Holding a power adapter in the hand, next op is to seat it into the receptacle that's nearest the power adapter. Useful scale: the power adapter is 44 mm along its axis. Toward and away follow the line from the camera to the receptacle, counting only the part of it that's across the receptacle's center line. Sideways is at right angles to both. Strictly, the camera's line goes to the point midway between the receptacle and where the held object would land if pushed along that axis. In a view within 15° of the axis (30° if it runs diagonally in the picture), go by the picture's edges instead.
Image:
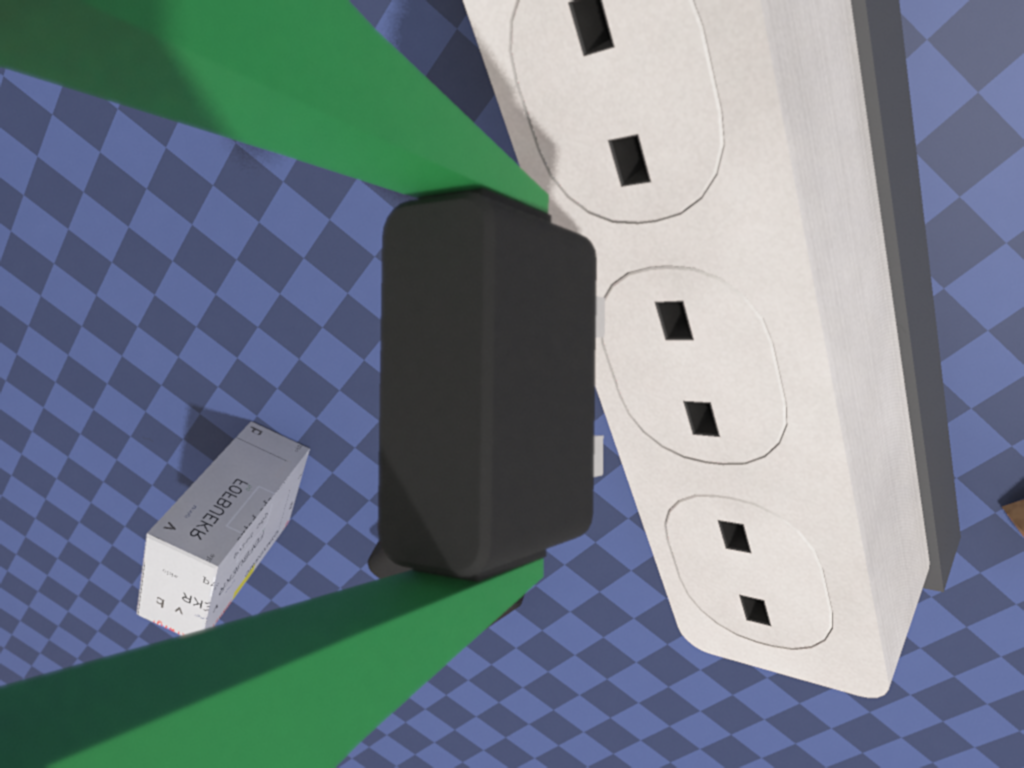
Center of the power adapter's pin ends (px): [593, 386]
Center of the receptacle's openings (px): [688, 371]
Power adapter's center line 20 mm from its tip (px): [532, 385]
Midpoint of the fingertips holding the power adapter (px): [518, 385]
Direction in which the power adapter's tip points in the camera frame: [0.52, 0.01, 0.85]
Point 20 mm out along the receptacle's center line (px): [639, 432]
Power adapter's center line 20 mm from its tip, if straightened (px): [525, 461]
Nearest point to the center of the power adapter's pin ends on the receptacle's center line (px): [621, 455]
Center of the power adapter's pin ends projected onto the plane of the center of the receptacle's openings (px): [666, 306]

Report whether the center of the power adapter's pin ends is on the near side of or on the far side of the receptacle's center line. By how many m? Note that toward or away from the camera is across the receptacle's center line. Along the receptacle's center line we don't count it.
0.009 m to the near side

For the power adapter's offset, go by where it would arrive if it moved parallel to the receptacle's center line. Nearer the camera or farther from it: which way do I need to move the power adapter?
Farther from it.

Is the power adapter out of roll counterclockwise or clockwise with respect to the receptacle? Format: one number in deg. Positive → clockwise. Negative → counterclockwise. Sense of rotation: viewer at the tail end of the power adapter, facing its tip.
1

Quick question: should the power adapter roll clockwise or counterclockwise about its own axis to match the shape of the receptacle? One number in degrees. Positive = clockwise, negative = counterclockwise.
-1

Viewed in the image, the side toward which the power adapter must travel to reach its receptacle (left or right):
Right

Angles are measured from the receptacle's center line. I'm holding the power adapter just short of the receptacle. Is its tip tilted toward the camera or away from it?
Away from the camera.

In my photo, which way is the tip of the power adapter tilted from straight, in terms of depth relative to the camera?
Away from the camera
